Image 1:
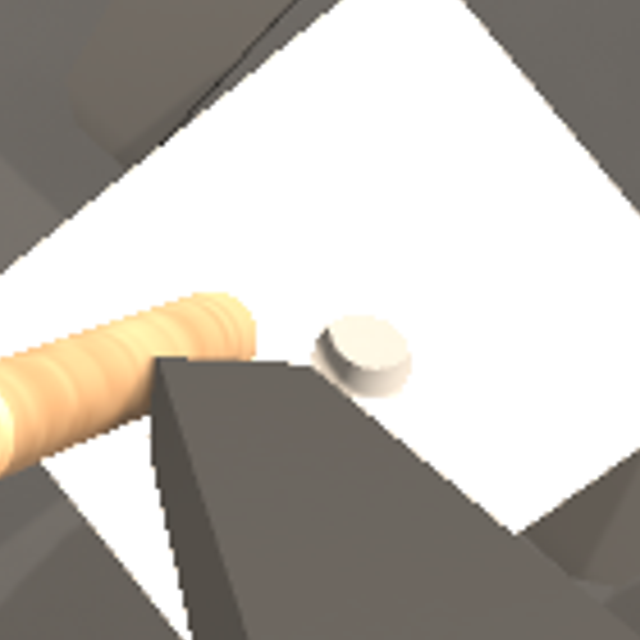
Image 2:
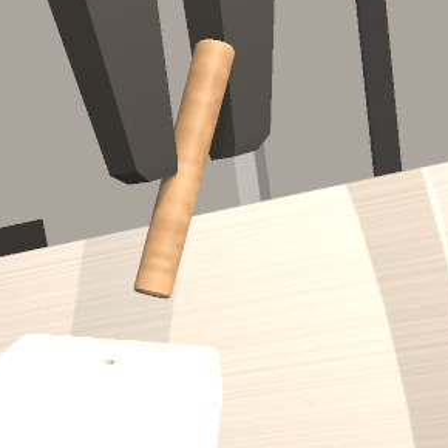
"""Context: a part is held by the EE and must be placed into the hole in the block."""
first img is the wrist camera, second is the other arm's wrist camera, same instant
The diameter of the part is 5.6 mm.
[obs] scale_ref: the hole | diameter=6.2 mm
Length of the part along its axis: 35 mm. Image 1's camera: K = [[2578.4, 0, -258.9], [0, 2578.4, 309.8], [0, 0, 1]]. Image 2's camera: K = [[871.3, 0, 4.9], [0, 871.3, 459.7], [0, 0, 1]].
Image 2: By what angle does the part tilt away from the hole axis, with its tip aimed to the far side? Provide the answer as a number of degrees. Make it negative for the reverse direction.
-9
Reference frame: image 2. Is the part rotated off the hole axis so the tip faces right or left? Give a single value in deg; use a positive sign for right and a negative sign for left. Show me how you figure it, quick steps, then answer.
Tip at (151, 295)
30 mm back along its center line: (205, 84)
If it were straight, that would be at (170, 73)
The difference has a component of 37.9 px right
At about 7.32 px/mm, that's 37.9 / 7.32 = 5.2 mm
Its rear end leans asin(5.2 / 30) = 10° that way, so its tip points left
Answer: -10
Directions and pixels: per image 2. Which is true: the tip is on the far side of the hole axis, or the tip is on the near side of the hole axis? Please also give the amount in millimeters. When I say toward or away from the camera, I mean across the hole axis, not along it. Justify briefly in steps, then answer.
Tip at (151, 295), hole at (94, 361)
Gap along the axis ≈ 9.6 mm
Pushed straight in, it lands at (145, 359)
Its miss has a component of 4.8 px to the far side
Scale that way ≈ 1.3 px/mm
Offset = 4.8 / 1.3 = 3.7 mm
Answer: 3.7 mm to the far side
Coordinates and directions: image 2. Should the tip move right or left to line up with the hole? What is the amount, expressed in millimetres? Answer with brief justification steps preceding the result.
Tip at (151, 295), hole at (94, 361)
Gap along the axis ≈ 9.6 mm
Pushed straight in, it lands at (145, 359)
Its miss has a component of 51.2 px right
Scale that way ≈ 6.76 px/mm
Offset = 51.2 / 6.76 = 7.6 mm
Answer: 7.6 mm left
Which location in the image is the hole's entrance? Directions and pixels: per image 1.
(361, 362)
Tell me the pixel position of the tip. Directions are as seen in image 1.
(215, 335)
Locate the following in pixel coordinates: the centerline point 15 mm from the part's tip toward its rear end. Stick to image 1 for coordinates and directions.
(119, 372)
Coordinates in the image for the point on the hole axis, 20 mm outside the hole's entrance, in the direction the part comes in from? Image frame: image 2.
(103, 220)
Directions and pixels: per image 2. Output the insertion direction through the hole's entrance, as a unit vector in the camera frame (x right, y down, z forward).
[-0.04, 0.95, 0.31]
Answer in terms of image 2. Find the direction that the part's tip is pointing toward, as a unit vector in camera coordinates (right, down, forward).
[-0.23, 0.96, 0.17]
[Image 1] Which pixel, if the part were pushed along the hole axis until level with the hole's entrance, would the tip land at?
(233, 311)
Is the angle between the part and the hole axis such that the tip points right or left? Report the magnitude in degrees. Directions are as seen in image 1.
14 degrees right
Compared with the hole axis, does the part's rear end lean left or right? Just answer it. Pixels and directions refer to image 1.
left
